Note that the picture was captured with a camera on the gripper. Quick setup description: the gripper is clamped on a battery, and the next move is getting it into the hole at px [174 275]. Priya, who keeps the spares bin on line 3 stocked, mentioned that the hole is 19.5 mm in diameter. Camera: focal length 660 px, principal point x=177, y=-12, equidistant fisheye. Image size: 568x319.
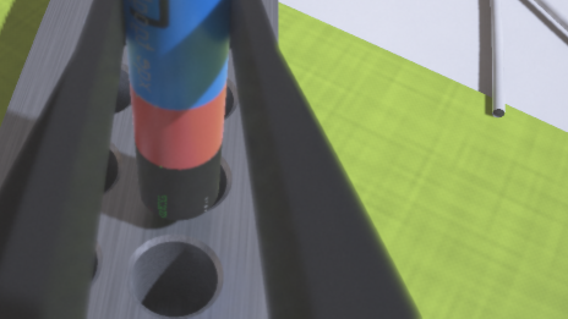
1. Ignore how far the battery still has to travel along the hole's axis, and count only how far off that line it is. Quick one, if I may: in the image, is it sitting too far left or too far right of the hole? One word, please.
right
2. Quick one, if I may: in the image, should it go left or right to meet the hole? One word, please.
left
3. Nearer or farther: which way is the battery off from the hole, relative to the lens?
Farther
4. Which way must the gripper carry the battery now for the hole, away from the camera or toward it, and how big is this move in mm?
Toward the camera, 19 mm.
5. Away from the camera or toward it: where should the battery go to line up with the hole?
Toward it
